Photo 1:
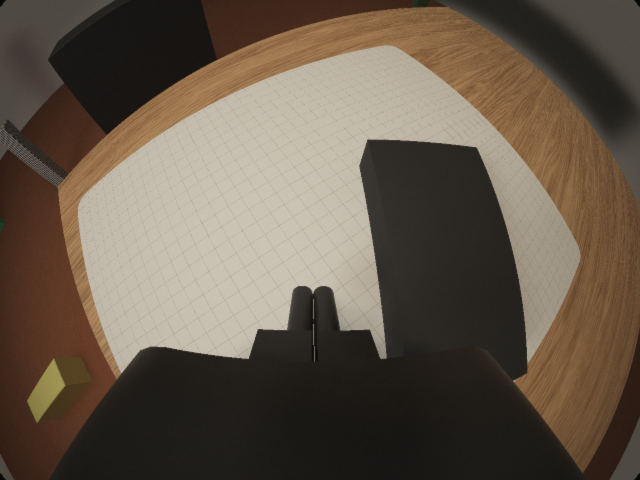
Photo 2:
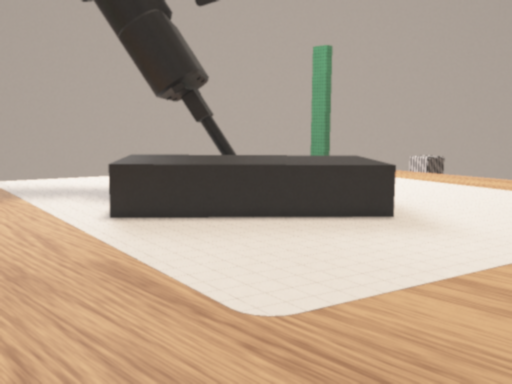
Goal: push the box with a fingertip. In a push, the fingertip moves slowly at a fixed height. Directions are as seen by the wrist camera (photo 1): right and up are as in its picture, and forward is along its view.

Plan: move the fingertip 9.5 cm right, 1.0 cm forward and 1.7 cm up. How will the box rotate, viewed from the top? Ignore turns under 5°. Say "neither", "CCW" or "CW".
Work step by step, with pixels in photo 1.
The push goes from (312, 294) to (454, 260).
In photo 1, it goes mostly right.
The center of mass is at (450, 264). Projected to the push's height, it's at (458, 261).
The push's line passes through the center of mass.
Pushing right, through the center of mass, slides it with almost no turn.
Answer: neither

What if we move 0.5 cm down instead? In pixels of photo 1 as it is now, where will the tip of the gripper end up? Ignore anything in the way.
(313, 303)
